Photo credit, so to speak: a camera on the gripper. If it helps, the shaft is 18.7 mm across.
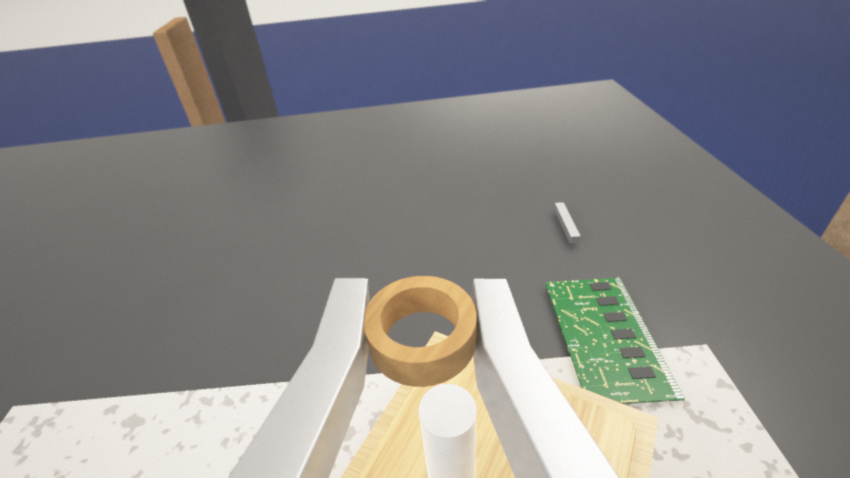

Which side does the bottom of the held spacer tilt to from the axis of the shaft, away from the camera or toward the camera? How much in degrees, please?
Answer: 0 degrees
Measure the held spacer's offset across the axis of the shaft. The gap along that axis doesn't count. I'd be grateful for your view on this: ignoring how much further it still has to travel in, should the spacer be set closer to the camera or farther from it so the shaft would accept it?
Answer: farther
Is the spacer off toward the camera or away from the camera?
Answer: toward the camera
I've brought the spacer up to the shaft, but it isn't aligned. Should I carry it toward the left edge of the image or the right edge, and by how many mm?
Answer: The right edge, 5.5 mm
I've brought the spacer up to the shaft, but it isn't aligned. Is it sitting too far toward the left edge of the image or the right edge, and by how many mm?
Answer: The left edge, 5.5 mm
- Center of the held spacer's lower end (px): (422, 340)
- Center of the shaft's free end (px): (447, 409)
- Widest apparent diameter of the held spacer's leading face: 107 px
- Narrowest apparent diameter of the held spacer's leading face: 86 px
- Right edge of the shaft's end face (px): (476, 406)
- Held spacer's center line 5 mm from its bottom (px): (420, 327)
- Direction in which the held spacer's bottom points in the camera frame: [0.08, 0.78, 0.62]
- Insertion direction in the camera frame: [0.08, 0.78, 0.62]
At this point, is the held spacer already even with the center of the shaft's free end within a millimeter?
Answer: No
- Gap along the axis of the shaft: 41.2 mm
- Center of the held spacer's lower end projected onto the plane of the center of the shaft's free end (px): (431, 422)
